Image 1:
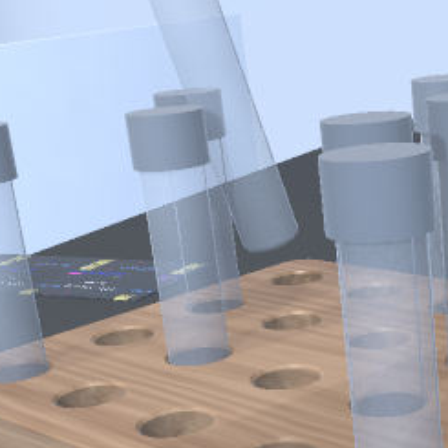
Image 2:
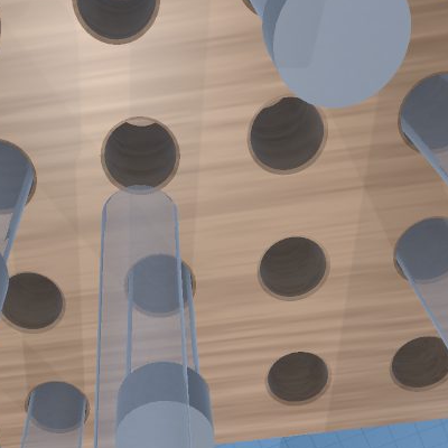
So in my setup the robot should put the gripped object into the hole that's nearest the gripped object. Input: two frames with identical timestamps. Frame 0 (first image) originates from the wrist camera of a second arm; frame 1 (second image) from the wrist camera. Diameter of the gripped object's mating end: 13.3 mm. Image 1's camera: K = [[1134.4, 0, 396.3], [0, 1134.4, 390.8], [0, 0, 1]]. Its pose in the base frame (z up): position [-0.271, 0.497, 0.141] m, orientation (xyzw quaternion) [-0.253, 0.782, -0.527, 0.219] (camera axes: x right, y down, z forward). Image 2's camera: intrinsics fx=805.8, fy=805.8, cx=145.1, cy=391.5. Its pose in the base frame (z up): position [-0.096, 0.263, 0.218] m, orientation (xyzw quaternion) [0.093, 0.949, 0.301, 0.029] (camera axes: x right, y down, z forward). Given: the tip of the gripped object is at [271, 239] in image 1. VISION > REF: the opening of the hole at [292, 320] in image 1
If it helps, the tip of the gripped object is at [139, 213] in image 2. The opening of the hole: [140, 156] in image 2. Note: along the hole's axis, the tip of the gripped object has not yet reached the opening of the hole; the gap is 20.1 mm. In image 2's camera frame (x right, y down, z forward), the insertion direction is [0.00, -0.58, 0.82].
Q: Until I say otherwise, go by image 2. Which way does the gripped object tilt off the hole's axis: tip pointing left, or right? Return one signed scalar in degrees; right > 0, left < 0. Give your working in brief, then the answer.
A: Tip at [139, 213]
30 mm back along its center line: [141, 339]
If it were straight, that would be at [138, 295]
The difference has a component of 3.4 px right
At about 6.75 px/mm, that's 3.4 / 6.75 = 0.5 mm
Its tail end leans asin(0.5 / 30) = 1° that way, so its tip points left
Answer: -1

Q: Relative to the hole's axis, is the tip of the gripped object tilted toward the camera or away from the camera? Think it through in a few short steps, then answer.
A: If it were straight, the gripped object would be seen about 23° from end-on
It's seen about 38° from end-on
Its tail end leans 38 - 23 = 15° away from the camera, so its tip points toward the camera
Answer: Toward

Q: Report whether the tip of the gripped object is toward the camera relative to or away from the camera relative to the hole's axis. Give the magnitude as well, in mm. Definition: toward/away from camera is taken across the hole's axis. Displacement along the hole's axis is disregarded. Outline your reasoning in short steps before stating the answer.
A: Image 2: tip at [139, 213], hole at [140, 156]
Image 1: tip at [271, 239], hole at [292, 320]
Let g be the gap along the axis, d the offset away from image 2's camera, and s the offset to the right in image 2
s ≈ 0.1 mm
In image 2 it looks 9.5 mm out along the axis: 0.32 g + 0.95 d = 9.5
In image 1 it looks 18.8 mm out along the axis: 0.96 g - 0.15 d - 0.24 s = 18.8
Solving: g = 20.1 mm, d = 3.2 mm
Answer: 3.2 mm away
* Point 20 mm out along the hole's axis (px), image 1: [283, 237]
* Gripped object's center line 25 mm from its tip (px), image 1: [234, 138]
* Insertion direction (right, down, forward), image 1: [0.08, 0.93, 0.35]
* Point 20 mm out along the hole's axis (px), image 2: [139, 196]
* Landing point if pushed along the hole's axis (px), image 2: [140, 172]
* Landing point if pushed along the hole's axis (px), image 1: [281, 323]
